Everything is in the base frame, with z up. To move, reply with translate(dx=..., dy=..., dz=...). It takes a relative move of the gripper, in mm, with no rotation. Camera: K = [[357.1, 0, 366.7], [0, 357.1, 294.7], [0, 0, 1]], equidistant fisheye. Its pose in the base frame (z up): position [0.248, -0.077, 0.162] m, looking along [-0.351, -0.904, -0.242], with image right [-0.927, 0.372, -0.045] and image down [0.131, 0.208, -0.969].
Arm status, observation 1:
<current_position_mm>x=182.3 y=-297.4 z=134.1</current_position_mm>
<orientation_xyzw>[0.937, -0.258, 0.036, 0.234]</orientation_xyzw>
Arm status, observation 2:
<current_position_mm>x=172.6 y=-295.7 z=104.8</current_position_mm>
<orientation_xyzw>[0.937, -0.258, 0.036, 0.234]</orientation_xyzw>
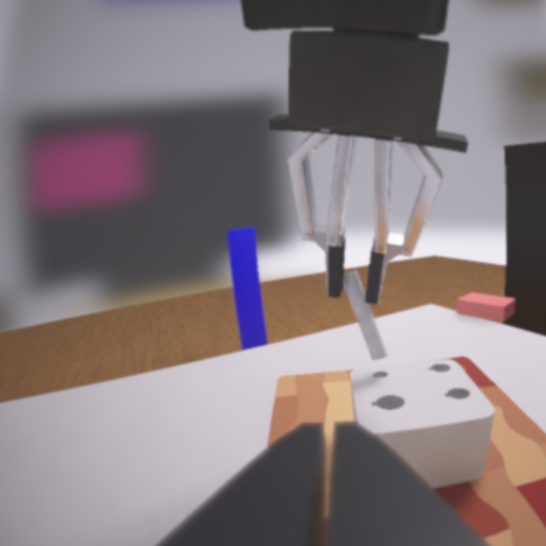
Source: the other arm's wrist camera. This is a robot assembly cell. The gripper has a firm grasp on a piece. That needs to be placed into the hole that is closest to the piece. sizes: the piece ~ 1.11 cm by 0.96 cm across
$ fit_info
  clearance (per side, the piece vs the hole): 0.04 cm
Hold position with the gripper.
translate(dx=0.0, dy=0.0, dz=0.0)

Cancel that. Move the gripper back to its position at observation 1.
translate(dx=9.7, dy=-1.7, dz=29.3)
